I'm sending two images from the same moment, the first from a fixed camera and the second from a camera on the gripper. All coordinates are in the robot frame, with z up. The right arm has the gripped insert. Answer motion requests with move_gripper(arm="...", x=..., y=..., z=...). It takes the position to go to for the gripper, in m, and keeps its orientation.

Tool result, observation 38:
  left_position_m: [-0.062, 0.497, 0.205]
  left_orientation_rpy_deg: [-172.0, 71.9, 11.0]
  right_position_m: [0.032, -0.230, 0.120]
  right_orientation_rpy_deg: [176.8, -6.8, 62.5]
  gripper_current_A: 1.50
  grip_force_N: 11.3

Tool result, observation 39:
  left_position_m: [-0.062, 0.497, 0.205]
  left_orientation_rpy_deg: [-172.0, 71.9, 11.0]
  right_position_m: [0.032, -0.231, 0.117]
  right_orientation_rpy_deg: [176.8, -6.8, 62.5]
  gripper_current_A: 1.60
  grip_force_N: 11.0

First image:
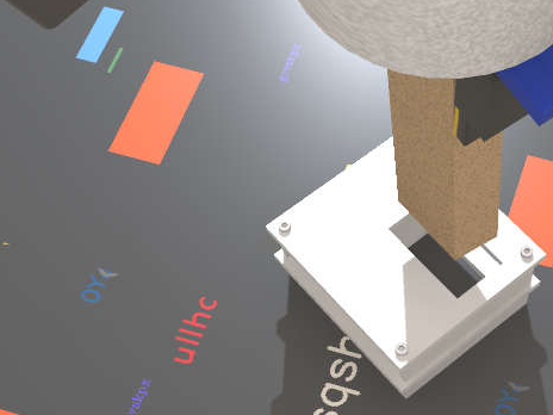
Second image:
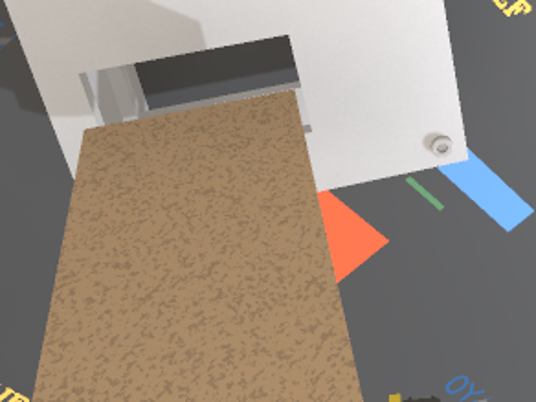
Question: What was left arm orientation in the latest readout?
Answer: [-172.0, 71.9, 11.0]
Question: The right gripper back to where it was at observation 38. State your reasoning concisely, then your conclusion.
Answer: Now at [0.032, -0.231, 0.117]
Move by [0.000, 0.001, 0.003]
x: 0.032 + 0.000 = 0.032
y: -0.231 + 0.001 = -0.230
z: 0.117 + 0.003 = 0.120
Final answer: move_gripper(arm="right", x=0.032, y=-0.230, z=0.120)
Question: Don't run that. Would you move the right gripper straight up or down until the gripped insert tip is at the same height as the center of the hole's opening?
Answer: move_gripper(arm="right", x=0.032, y=-0.231, z=0.103)
